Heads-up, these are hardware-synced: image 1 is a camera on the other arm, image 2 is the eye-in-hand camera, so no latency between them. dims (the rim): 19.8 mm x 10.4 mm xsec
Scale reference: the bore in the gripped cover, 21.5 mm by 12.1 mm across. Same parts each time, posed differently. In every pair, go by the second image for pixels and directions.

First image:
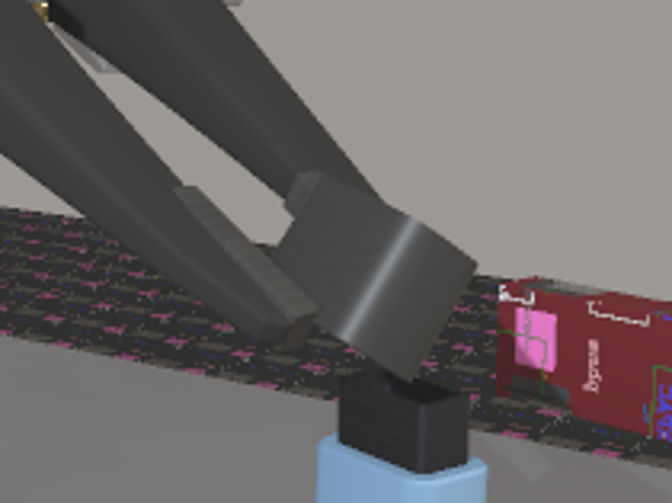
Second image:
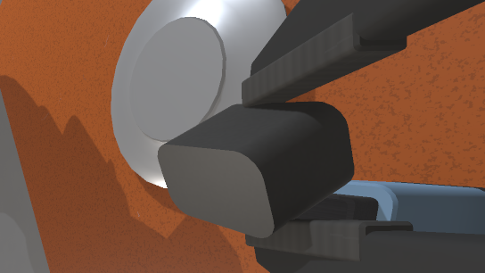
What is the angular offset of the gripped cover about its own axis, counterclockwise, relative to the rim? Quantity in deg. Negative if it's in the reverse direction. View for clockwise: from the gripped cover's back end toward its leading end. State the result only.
-1
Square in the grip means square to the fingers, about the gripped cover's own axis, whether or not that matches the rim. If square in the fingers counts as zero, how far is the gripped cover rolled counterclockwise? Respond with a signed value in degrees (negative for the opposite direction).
-15
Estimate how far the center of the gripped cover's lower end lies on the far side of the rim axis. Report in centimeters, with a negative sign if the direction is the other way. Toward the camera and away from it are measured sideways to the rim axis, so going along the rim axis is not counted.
-0.05
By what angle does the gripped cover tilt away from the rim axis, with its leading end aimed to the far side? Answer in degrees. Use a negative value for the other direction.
-13
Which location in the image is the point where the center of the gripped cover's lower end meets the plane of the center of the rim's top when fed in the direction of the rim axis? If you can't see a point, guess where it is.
(308,145)

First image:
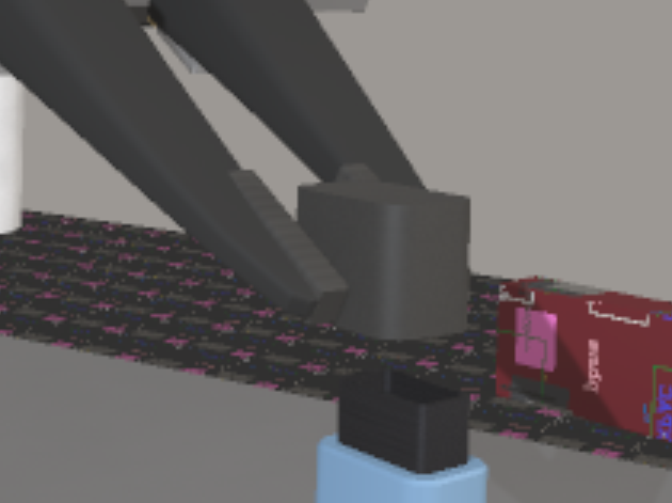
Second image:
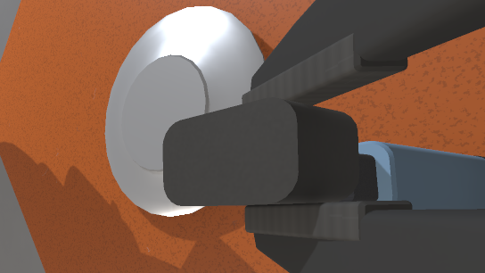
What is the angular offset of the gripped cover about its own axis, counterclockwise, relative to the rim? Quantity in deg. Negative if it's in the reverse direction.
-3
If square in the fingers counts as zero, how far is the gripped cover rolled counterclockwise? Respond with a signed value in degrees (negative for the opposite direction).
0
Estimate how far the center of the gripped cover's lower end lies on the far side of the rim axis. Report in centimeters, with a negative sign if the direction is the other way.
-0.13
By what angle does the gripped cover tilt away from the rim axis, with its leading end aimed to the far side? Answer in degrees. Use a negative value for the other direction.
1
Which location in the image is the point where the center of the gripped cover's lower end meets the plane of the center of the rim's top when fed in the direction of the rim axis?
(308,164)

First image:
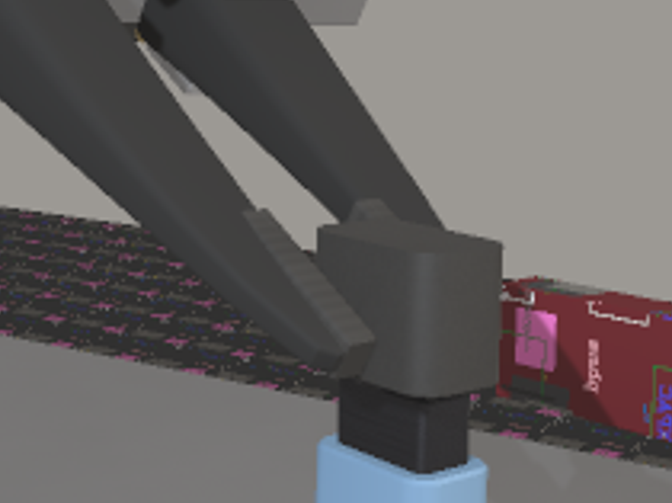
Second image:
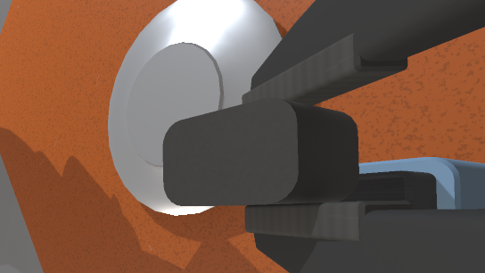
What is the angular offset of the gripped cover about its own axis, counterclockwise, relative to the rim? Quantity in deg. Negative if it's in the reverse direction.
0
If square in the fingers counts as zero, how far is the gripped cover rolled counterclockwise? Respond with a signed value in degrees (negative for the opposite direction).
0
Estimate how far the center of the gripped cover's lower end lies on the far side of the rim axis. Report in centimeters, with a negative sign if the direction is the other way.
0.96
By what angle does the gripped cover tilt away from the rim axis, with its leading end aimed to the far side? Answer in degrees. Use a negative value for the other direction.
0
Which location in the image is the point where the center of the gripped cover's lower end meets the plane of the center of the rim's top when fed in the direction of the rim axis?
(296,163)

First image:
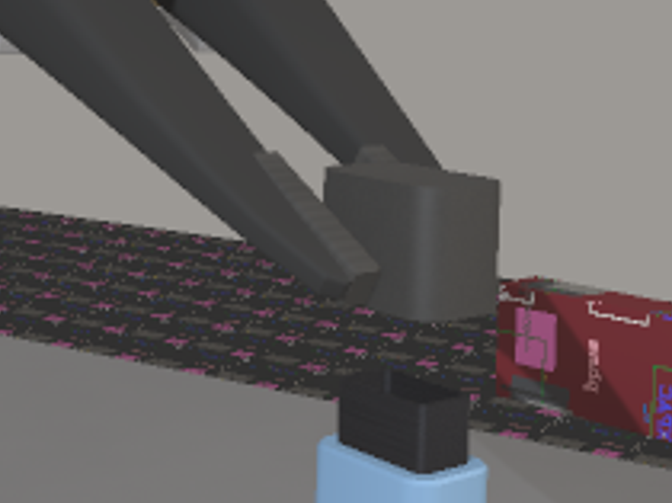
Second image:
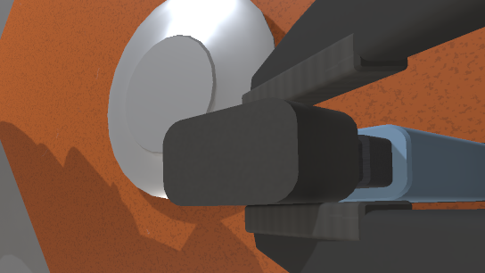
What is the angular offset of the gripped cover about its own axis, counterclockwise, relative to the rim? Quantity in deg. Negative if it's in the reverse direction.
0
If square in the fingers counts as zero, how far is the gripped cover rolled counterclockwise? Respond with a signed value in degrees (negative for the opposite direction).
0
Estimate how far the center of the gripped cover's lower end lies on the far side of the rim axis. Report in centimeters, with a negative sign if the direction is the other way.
0.00
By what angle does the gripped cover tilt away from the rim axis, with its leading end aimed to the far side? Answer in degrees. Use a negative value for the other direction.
0
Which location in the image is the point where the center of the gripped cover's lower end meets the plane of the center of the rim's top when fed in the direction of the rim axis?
(314,165)

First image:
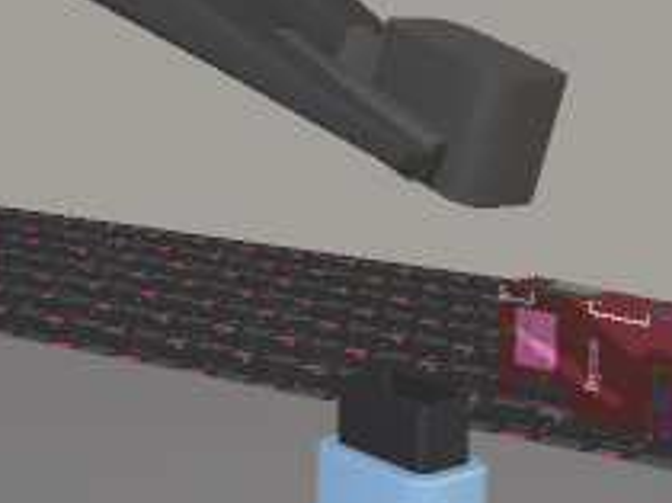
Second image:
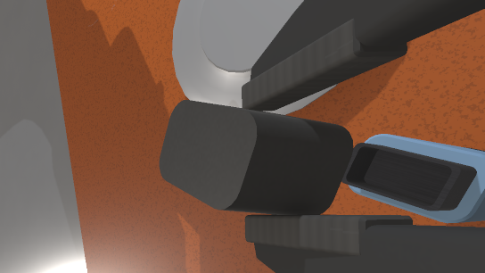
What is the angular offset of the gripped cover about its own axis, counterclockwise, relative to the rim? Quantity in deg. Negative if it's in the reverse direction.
2
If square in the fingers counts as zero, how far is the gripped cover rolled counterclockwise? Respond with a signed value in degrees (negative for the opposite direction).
-21
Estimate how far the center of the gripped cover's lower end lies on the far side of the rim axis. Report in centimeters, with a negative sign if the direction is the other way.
0.63
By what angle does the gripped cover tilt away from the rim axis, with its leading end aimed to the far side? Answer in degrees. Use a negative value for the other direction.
-16
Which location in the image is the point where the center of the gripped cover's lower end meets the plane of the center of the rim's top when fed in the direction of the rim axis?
(362,167)
